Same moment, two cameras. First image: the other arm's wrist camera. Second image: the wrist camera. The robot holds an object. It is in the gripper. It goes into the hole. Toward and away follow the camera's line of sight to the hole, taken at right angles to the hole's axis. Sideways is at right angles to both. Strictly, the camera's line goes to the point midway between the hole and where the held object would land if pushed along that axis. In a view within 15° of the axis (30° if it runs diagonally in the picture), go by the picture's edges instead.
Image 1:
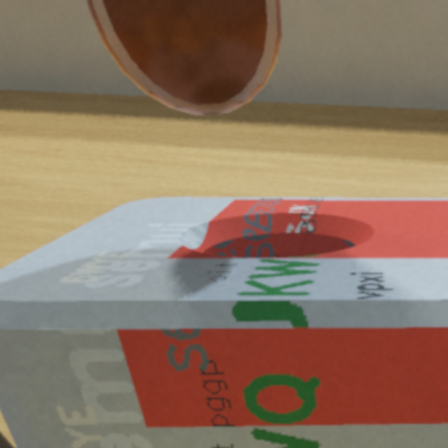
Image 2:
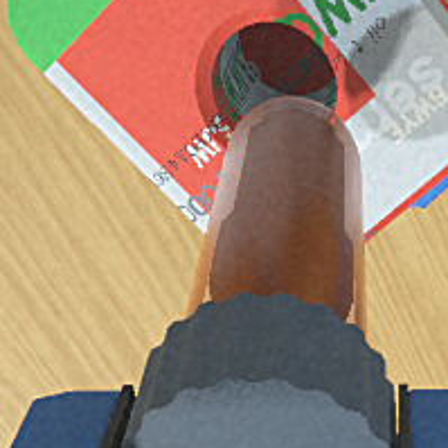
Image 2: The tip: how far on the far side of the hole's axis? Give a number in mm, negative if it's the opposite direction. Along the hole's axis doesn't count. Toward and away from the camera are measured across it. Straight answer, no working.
1.8
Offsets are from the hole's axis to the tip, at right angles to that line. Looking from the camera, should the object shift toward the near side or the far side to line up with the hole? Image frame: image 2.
Near side
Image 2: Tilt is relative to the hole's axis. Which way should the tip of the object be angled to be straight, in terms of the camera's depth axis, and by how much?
Away from the camera, 2°
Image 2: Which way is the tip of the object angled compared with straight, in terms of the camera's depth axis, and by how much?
Toward the camera, 2°
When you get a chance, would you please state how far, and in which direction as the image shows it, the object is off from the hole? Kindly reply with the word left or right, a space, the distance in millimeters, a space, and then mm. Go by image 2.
right 4.7 mm
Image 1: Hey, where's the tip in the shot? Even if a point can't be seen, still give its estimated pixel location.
(212, 113)
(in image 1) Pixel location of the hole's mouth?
(279, 232)
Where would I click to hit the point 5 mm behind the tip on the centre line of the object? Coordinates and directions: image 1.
(197, 49)
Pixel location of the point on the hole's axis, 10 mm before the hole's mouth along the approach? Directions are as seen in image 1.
(266, 126)
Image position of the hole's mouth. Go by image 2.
(273, 93)
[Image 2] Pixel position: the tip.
(296, 145)
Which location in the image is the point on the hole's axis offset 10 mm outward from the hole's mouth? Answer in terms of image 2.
(265, 114)
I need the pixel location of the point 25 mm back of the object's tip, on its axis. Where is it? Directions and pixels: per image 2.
(288, 228)
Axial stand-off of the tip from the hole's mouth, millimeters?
11.1 mm
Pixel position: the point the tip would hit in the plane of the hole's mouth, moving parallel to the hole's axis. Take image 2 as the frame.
(302, 119)
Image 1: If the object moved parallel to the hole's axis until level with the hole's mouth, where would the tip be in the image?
(232, 233)
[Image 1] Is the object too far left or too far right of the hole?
left
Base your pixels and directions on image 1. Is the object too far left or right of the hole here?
left
